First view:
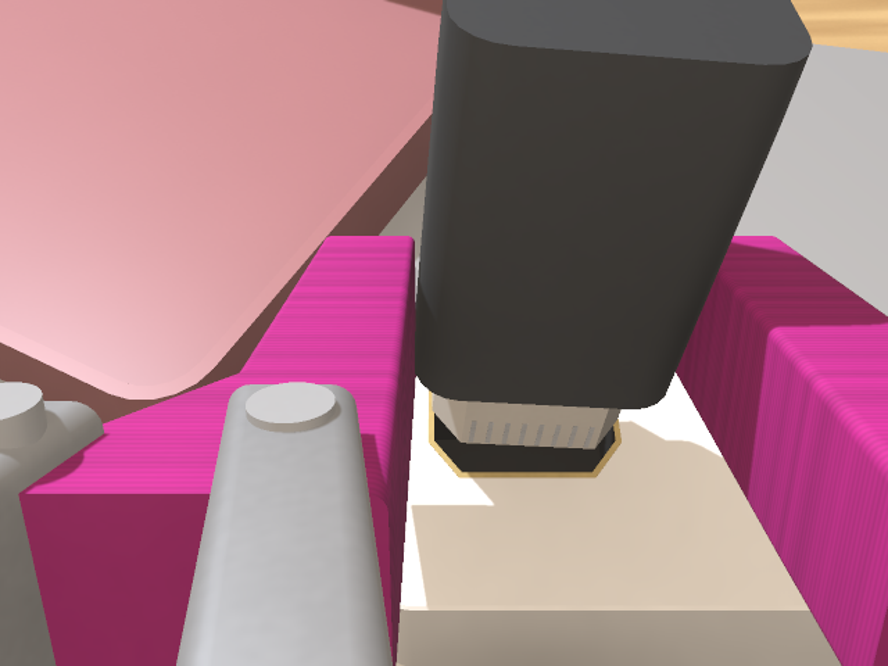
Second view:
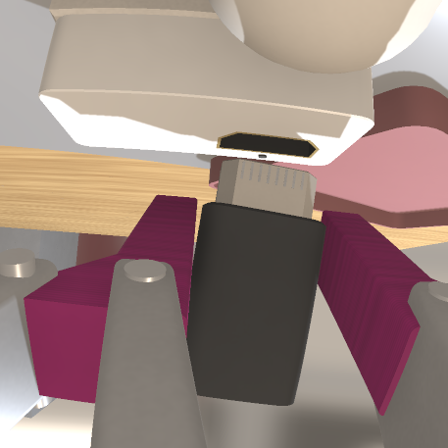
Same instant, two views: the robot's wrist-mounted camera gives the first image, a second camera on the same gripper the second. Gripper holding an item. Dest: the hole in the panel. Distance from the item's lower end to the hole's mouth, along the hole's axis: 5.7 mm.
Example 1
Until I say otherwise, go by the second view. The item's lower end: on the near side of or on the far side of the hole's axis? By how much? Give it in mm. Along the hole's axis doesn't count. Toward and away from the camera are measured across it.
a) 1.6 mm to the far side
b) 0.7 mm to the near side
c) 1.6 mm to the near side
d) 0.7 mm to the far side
b
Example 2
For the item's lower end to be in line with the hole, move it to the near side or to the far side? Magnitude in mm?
far side, 0.7 mm
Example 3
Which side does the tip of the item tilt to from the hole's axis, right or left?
right
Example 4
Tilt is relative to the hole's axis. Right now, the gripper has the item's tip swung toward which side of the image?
Right
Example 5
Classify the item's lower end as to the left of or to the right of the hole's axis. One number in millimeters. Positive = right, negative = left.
0.5
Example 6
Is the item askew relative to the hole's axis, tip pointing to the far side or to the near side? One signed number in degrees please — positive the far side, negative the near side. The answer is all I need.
-2
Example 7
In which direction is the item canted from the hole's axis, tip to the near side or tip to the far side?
near side
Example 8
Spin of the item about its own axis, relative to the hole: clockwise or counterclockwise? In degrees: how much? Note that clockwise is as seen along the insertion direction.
0°
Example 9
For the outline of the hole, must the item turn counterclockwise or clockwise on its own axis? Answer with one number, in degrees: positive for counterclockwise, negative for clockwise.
0
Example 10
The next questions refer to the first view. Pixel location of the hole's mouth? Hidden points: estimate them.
(524, 432)
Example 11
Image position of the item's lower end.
(524, 408)
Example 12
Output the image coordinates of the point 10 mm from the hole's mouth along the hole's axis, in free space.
(530, 379)
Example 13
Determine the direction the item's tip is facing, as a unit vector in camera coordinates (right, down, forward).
[-0.08, 0.68, 0.73]
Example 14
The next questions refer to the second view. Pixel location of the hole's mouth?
(268, 144)
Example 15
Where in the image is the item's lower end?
(270, 169)
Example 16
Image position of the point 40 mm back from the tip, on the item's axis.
(238, 360)
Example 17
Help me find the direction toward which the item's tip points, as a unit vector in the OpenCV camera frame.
[0.16, -0.99, 0.03]
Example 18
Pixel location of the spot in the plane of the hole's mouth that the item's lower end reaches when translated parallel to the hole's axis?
(271, 143)
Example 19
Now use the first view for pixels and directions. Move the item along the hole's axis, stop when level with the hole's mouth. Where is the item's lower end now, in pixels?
(521, 438)
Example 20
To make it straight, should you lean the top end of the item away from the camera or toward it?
toward
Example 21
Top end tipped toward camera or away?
away
